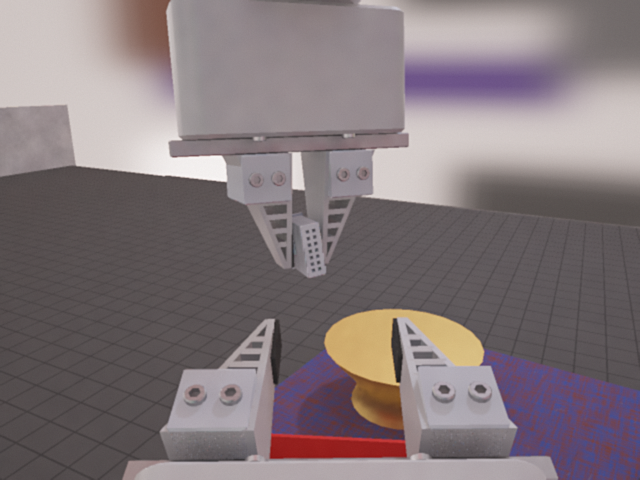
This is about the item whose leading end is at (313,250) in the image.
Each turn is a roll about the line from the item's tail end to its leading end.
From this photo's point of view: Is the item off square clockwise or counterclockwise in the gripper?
counterclockwise

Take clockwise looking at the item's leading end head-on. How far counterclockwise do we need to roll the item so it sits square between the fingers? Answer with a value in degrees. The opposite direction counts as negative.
-7.0

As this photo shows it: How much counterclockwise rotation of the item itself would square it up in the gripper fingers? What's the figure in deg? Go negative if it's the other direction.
-7.0
